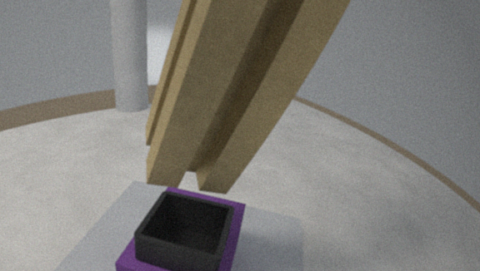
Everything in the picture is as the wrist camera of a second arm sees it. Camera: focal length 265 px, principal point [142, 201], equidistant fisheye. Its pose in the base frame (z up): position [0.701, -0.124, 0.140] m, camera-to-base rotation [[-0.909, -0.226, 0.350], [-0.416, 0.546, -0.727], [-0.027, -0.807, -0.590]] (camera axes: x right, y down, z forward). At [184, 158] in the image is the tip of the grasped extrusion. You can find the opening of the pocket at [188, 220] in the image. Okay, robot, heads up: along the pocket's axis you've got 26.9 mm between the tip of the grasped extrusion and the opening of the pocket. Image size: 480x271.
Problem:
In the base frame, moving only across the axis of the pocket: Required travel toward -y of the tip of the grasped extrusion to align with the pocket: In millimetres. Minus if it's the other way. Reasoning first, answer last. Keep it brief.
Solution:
Move to the right ≈ 3.6 mm, along [-0.97, -0.25, 0.00]
Move away from the viewer ≈ -4.5 mm, along [0.25, -0.97, 0.00]
y: 3.6 × -0.25 + -4.5 × -0.97 = 3.5 mm
=> -3.5
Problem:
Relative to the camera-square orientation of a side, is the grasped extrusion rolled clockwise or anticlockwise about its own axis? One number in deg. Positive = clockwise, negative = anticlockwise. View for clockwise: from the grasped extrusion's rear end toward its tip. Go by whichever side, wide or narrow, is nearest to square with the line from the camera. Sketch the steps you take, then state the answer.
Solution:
Across its tip, its midline runs from [145, 152] to [219, 164]
Square to the camera, that would run from [148, 142] to [219, 175]
So it's rolled about 24° anticlockwise
=> -24
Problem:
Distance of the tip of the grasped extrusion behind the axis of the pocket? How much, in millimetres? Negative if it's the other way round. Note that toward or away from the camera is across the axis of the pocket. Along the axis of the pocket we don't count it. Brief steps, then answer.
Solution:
Tip at [184, 158], pocket at [188, 220]
Gap along the axis ≈ 26.9 mm
Pushed straight in, it lands at [180, 213]
Its miss has a component of 6.5 px away from the viewer
Scale that way ≈ 1.45 px/mm
Offset = 6.5 / 1.45 = 4.5 mm
=> +4.5
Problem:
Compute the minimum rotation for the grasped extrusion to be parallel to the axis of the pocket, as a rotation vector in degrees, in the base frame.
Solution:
[12, 20, 0]
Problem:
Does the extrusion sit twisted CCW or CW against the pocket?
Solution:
It sits twisted 27° CCW.
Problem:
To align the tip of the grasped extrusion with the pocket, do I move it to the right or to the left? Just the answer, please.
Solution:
right
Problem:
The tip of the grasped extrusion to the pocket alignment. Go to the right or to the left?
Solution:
right
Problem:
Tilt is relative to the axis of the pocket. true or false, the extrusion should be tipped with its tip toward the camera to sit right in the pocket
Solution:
true
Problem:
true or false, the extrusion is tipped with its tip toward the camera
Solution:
false
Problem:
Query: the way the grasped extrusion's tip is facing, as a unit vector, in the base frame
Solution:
[0.34, -0.20, -0.92]
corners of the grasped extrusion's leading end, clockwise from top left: [145, 127], [212, 139], [226, 194], [146, 184]
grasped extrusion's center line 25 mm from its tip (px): [207, 107]
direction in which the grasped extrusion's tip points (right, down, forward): [-0.20, 0.55, 0.81]
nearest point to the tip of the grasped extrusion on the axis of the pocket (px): [193, 164]
